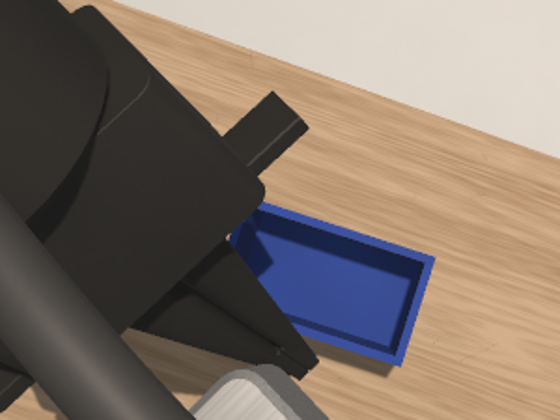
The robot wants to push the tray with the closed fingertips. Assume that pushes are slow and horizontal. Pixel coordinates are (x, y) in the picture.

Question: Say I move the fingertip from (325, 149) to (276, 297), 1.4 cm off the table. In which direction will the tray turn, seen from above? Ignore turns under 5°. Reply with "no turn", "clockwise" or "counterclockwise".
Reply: counterclockwise
